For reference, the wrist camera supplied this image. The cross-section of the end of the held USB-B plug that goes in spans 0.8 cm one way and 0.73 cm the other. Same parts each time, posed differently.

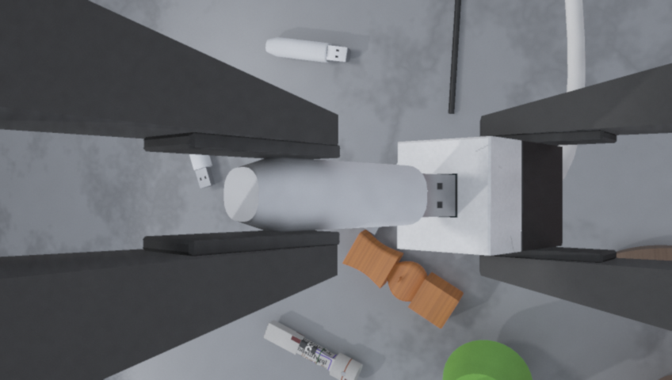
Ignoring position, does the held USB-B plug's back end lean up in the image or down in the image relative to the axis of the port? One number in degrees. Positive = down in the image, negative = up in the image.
0
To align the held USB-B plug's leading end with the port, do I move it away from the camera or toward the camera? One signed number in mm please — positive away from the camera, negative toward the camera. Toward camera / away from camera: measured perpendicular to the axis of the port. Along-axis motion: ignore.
0.0
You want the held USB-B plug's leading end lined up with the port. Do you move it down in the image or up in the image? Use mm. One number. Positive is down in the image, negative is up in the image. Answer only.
0.0
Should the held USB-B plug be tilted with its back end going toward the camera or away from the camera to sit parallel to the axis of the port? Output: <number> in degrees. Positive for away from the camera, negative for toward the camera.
0

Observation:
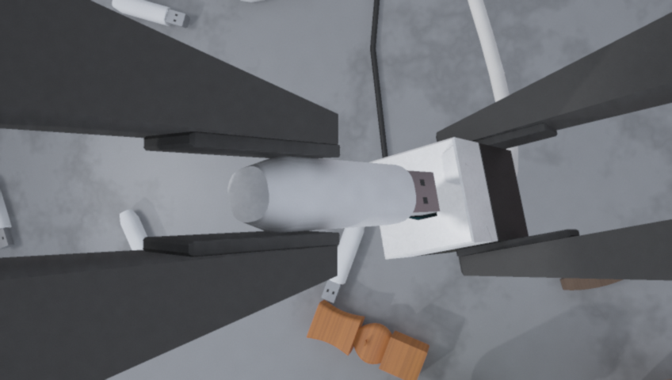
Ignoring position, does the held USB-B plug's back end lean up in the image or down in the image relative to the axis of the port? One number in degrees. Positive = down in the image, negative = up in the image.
+1
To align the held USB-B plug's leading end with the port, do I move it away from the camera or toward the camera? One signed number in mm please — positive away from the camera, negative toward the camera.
+4.9
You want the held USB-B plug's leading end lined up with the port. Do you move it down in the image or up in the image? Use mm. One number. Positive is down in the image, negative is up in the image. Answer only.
+1.1
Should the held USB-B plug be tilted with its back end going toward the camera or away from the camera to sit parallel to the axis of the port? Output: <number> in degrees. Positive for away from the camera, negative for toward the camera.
0

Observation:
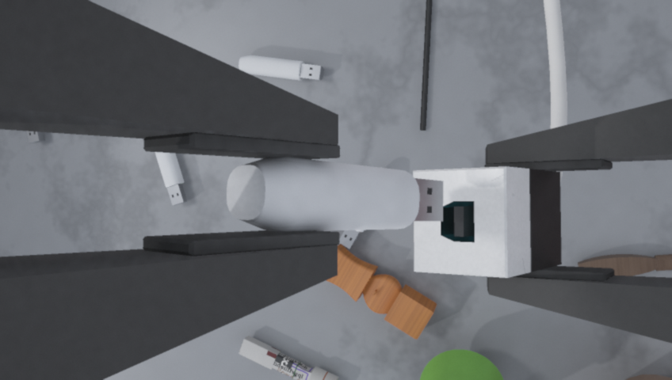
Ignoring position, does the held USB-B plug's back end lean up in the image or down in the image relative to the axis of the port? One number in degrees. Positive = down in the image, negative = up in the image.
-1
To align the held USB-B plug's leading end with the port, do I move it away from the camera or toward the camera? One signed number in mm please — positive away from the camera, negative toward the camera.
-1.5
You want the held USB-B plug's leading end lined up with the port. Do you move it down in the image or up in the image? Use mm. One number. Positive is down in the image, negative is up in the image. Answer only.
+4.5
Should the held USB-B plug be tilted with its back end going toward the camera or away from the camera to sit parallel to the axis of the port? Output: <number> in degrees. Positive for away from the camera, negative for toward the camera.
0

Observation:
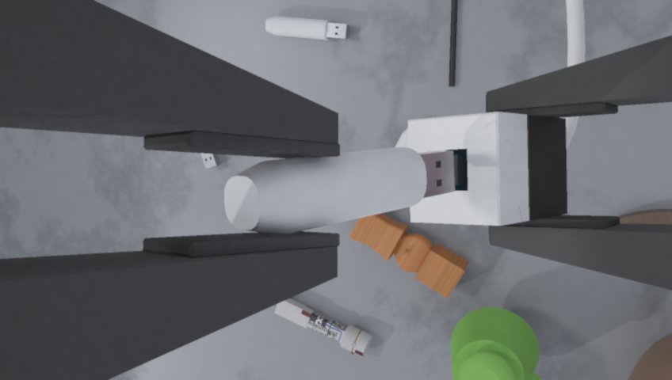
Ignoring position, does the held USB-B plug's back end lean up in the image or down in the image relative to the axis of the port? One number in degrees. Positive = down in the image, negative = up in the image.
+4
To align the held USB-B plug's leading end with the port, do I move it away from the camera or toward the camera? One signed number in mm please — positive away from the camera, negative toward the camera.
+1.5
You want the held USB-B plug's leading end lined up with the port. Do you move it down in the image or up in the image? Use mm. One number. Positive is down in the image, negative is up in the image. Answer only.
-0.1
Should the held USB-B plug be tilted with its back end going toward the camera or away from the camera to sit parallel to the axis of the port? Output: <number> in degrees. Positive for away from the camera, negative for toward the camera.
0

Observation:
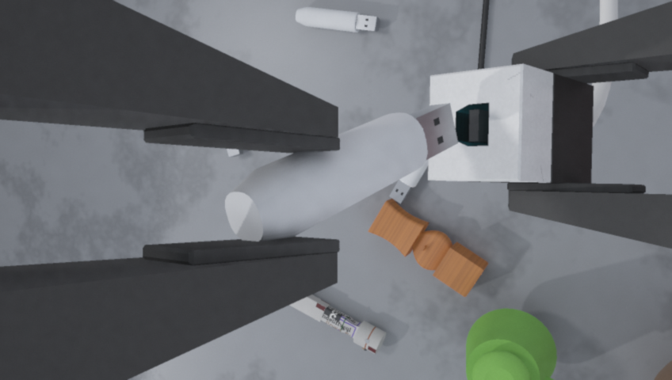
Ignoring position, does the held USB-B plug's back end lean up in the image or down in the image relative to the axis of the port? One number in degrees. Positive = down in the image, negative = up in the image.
+19
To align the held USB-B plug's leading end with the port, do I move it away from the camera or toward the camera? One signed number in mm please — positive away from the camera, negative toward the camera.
-1.8
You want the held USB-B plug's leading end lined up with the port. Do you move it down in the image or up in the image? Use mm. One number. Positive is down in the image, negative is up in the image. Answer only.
-0.8
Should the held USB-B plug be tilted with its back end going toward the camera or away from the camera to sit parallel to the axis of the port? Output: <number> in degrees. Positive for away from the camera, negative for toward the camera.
+4

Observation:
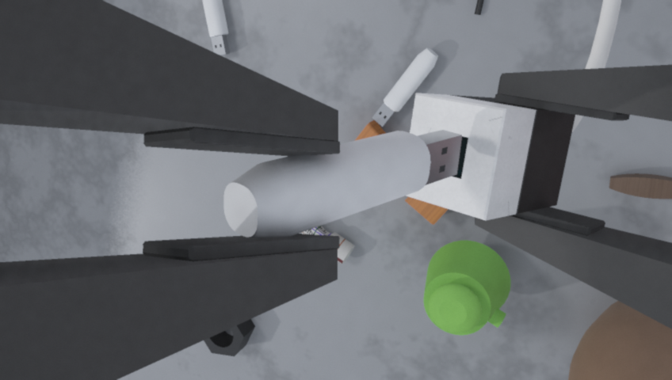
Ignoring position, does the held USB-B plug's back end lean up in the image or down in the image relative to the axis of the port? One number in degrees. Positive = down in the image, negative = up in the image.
+8
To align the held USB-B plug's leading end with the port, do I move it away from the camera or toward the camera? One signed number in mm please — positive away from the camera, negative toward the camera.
+3.3
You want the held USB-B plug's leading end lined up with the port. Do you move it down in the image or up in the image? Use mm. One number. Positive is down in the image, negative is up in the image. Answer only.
+0.9
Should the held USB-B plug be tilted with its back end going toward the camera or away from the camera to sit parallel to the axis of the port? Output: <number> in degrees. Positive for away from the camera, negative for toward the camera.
-2

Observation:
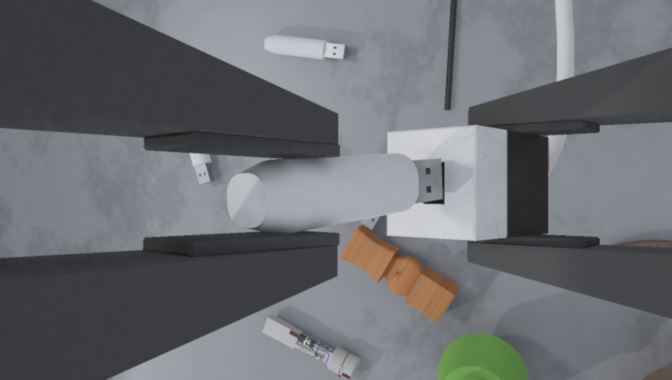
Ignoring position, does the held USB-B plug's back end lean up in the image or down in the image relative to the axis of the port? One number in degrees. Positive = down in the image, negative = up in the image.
+5
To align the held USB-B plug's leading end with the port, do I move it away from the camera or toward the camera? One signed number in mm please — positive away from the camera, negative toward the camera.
+1.1
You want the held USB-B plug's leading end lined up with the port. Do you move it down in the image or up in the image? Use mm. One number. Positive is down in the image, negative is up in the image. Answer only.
+0.9
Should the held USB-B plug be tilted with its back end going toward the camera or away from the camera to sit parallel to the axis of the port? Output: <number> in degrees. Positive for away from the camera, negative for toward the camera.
+5
